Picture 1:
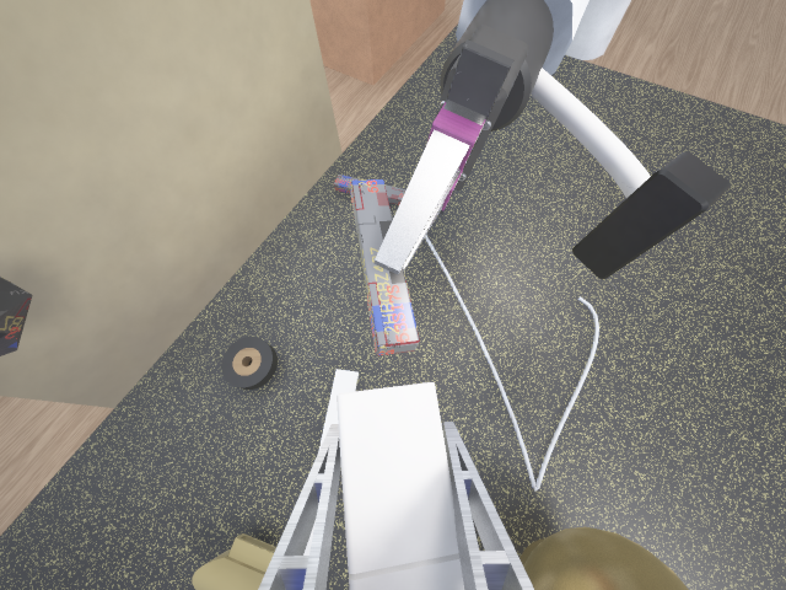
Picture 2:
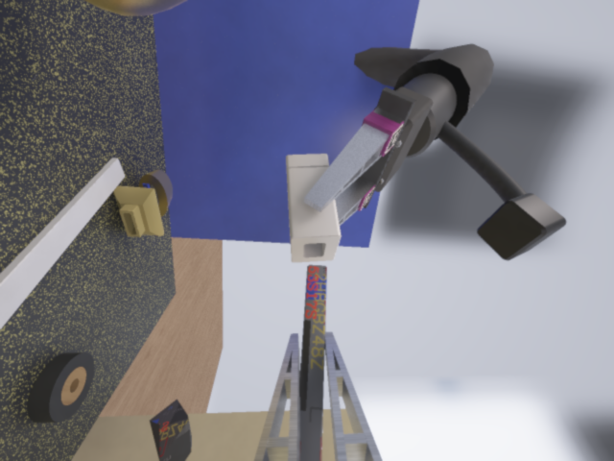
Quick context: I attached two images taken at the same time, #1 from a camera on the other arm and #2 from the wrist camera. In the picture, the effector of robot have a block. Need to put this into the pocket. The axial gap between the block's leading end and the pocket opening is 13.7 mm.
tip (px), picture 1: (397, 349)
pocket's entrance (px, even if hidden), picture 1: (383, 390)
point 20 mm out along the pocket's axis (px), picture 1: (377, 334)
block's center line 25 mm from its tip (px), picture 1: (386, 290)
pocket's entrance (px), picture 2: (314, 250)
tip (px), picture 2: (317, 269)
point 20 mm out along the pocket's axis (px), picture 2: (318, 286)
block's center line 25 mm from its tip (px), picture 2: (314, 323)
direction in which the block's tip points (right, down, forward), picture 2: [0.06, -0.88, 0.47]
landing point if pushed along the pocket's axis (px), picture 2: (314, 245)
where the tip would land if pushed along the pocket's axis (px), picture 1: (403, 388)

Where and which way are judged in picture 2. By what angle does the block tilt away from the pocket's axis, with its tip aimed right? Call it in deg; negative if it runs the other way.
8

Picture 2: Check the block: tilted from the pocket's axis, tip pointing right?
yes

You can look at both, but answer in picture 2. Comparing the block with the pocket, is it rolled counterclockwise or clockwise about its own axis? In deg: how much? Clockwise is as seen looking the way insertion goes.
3° counterclockwise

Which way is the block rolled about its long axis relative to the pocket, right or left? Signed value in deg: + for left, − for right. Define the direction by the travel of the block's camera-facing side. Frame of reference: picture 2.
3

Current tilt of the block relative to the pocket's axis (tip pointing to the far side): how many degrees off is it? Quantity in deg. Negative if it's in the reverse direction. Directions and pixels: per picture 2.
-1

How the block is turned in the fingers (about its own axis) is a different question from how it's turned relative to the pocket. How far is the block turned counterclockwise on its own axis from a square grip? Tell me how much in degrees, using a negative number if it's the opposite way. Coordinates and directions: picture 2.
0

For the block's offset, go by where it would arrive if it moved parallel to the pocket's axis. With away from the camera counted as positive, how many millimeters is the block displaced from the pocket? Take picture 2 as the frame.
-6.8 mm
